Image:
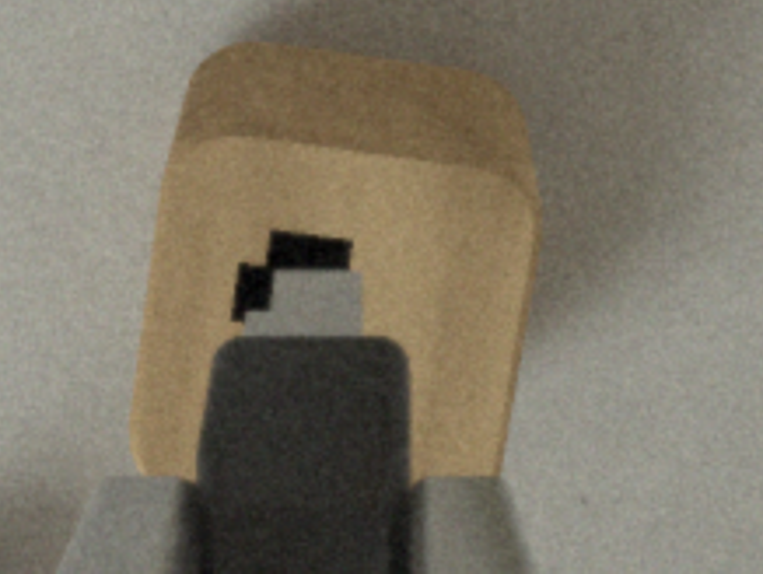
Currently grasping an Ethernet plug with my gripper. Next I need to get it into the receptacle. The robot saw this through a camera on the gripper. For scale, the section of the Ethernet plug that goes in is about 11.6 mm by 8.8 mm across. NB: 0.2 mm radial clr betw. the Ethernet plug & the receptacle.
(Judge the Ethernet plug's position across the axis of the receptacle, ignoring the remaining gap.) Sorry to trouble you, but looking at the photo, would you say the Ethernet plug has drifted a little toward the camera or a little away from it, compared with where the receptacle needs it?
toward

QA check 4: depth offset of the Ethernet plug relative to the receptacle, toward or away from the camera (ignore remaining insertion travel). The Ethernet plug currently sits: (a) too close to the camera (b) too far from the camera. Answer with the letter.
a

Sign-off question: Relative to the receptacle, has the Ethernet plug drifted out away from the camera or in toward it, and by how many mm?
In toward the camera, 3.5 mm

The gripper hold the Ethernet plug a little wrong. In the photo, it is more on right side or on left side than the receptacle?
Right side

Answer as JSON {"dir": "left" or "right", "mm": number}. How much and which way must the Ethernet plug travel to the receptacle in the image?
{"dir": "left", "mm": 1.6}

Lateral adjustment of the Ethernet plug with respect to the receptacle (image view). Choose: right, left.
Left

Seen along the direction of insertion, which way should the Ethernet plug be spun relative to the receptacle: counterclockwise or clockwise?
It should be spun clockwise.

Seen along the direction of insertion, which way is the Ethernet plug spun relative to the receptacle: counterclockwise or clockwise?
It's spun counterclockwise.
